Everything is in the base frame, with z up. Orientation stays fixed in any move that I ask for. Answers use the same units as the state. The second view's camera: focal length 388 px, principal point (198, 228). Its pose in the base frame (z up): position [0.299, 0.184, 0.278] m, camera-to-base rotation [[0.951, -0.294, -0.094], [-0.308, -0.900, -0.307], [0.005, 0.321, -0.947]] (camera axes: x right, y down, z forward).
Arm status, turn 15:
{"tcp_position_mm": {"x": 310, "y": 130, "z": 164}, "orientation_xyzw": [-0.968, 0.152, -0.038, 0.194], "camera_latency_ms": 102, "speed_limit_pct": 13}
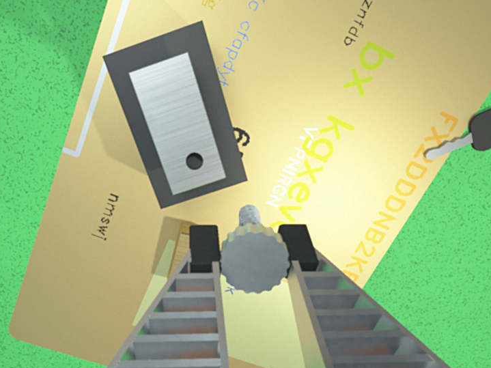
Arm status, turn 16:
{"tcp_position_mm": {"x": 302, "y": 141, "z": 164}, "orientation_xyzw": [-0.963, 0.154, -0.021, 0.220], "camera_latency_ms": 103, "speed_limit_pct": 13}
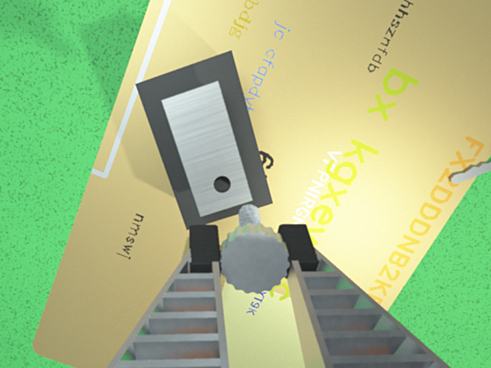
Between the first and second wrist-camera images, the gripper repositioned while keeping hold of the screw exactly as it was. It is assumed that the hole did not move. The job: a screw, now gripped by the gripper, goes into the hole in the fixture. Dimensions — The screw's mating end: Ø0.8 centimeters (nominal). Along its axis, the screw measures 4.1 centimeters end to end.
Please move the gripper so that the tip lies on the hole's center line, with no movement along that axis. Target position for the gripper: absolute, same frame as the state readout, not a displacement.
{"x": 296, "y": 142, "z": 164}
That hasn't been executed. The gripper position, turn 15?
{"x": 310, "y": 130, "z": 164}
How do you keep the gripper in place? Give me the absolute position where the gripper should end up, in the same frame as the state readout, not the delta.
{"x": 302, "y": 141, "z": 164}
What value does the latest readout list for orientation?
[-0.963, 0.154, -0.021, 0.220]
